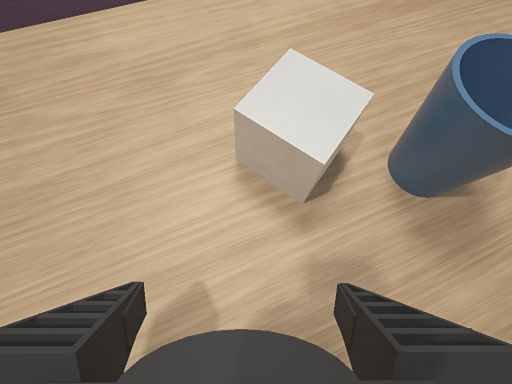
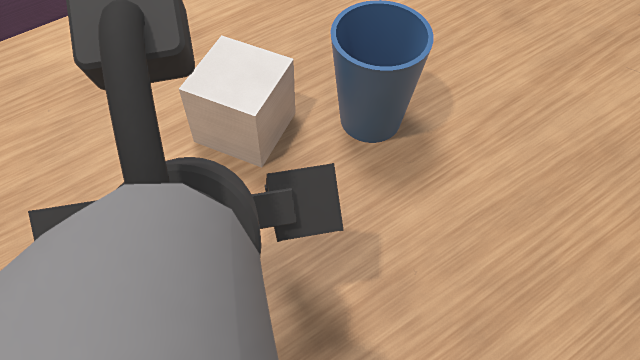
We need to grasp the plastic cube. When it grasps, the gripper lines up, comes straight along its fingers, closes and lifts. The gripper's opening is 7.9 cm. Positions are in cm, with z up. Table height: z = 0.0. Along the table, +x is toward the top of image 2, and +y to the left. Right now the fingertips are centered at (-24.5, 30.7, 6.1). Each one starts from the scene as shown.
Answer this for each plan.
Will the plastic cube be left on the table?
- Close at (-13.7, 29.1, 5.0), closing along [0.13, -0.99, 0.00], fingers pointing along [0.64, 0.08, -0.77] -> Yes.
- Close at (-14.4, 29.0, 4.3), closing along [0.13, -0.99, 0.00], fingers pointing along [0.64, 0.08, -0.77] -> Yes.
